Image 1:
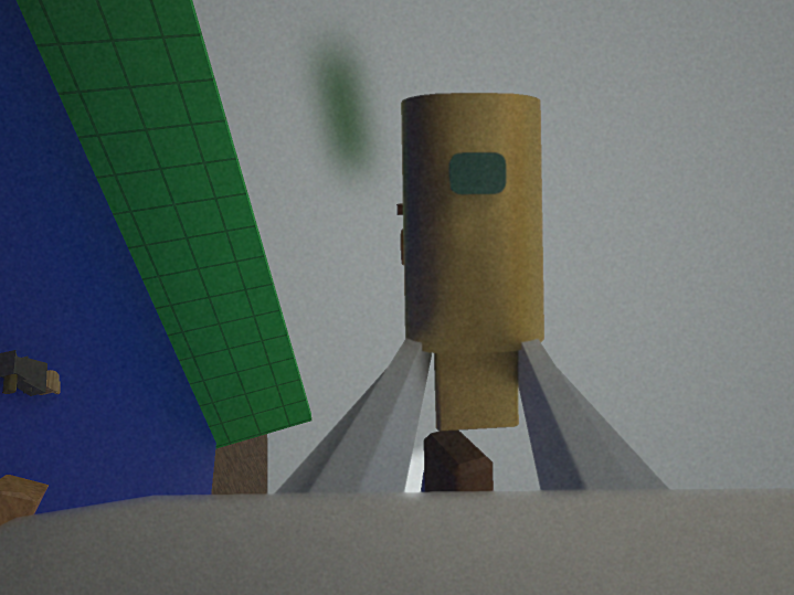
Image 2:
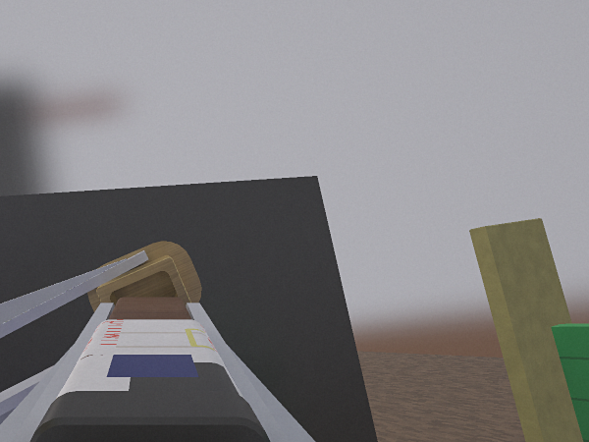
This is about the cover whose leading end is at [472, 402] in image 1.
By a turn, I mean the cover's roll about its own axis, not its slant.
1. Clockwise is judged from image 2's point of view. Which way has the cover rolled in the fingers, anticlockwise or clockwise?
Clockwise
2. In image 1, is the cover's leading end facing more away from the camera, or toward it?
Away
